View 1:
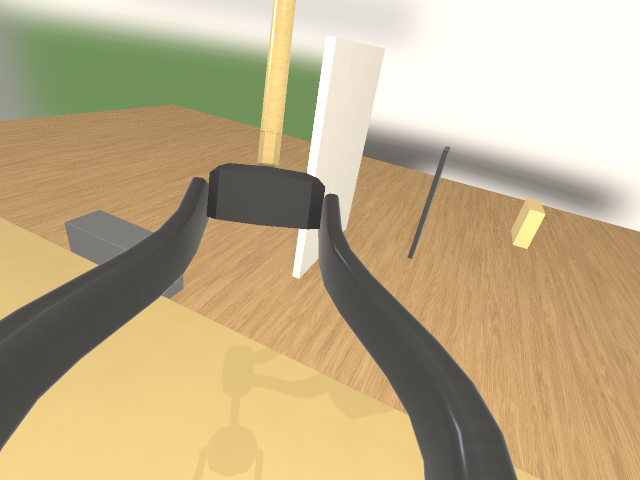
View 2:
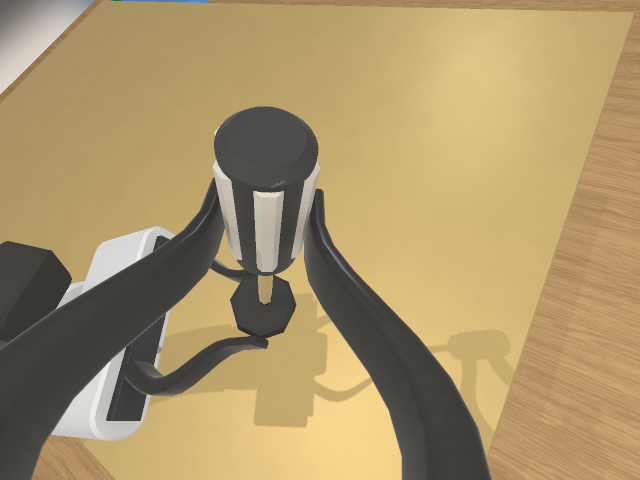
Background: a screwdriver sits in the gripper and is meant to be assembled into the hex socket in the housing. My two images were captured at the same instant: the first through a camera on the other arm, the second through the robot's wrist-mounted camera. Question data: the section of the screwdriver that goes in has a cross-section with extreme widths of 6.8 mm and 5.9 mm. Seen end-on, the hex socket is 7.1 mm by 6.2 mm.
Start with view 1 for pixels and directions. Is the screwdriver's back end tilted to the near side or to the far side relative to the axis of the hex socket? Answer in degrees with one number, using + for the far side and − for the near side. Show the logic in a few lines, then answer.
Tip at (267, 165)
30 mm back along its center line: (277, 68)
If it were straight, that would be at (277, 68)
The difference has a component of 0.0 px to the near side
At about 1.26 px/mm, that's 0.0 / 1.26 = 0.0 mm
Its back end leans asin(0.0 / 30) = 0° that way
Final answer: 0
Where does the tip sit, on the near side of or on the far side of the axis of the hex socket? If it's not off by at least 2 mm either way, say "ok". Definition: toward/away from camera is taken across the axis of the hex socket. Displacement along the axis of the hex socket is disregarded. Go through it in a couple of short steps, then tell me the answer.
View 1: tip at (267, 165), hex socket at (267, 171)
View 2: tip at (265, 298), hex socket at (265, 299)
Let g be the gap along the axis, d the offset away from view 1's camera, and s the offset to the right in view 1
s ≈ 0.0 mm
In view 1 it looks 1.9 mm out along the axis: 1.0 g - 0.09 d = 1.9
In view 2 it looks 0.0 mm across the axis (right is positive): 1.0 d - 0.04 s = 0.0
Solving: g = 1.9 mm, d = 0.0 mm
Final answer: ok
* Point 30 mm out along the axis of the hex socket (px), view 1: (277, 74)
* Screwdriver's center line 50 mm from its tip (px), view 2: (265, 262)
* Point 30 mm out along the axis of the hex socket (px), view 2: (265, 280)
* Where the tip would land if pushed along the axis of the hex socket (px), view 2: (265, 299)
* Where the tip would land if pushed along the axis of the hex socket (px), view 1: (267, 171)
